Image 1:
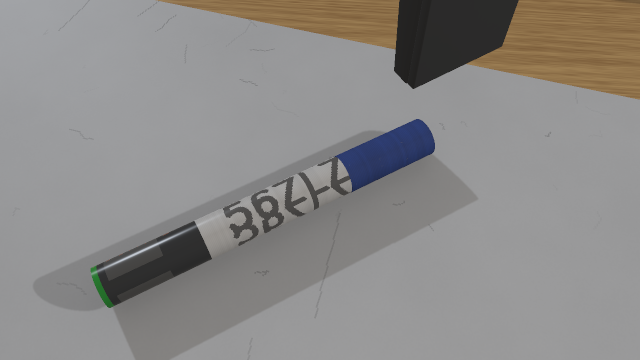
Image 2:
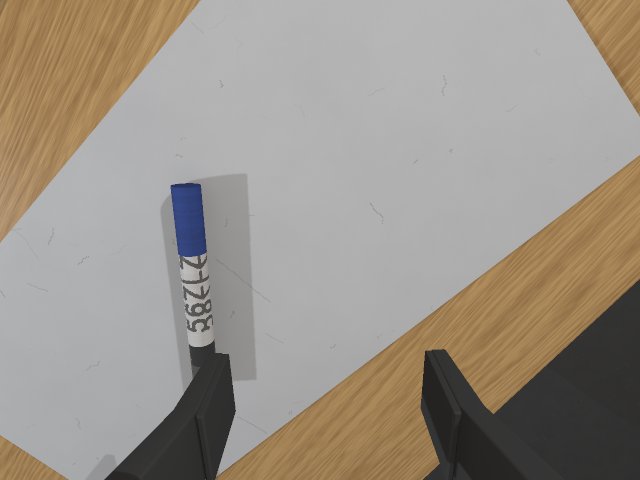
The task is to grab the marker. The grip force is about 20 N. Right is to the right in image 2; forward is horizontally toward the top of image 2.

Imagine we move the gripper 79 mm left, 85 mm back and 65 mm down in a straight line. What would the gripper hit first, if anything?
Nothing
